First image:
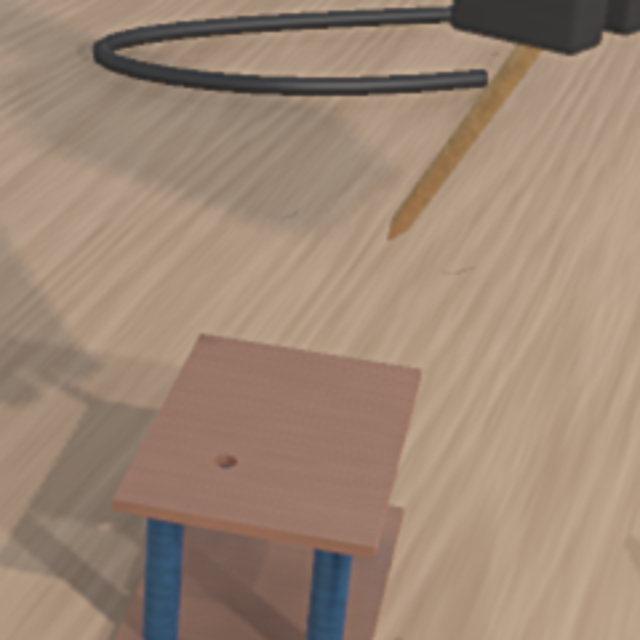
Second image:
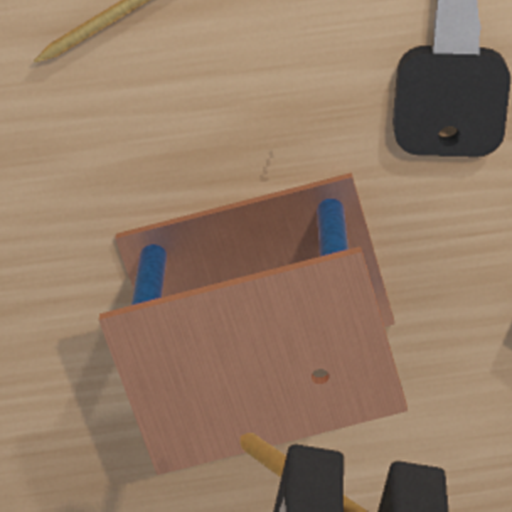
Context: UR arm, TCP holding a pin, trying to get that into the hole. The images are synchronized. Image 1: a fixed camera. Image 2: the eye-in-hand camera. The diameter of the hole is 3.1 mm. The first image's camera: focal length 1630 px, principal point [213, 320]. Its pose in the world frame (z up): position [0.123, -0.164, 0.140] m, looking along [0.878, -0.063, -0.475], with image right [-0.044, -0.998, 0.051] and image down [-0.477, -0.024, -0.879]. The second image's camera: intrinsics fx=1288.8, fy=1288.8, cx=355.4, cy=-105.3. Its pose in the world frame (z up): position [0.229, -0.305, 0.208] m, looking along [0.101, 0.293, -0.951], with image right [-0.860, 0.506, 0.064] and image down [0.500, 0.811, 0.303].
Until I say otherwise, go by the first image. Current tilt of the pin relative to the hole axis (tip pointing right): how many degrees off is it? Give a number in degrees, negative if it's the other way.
-18

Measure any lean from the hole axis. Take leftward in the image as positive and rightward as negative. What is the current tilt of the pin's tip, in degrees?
18°

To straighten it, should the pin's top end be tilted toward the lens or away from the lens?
Away from the lens, 29 degrees.

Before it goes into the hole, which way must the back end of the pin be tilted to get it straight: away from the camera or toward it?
The back end must be tilted 29° away from the camera.

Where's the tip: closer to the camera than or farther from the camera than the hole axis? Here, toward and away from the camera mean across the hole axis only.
farther

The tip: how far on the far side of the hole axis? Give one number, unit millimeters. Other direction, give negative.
6
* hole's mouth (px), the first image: [225, 461]
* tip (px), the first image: [388, 239]
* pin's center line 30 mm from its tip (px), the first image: [499, 89]
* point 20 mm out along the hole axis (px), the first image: [234, 323]
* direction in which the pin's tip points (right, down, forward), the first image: [-0.31, 0.49, 0.81]
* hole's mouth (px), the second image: [320, 376]
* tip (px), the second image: [241, 436]
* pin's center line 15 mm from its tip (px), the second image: [273, 459]
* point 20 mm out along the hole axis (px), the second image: [325, 462]
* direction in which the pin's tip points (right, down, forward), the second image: [-0.36, 0.19, 0.92]
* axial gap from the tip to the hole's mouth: 30 mm
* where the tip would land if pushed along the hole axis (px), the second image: [245, 307]
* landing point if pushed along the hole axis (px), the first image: [364, 449]
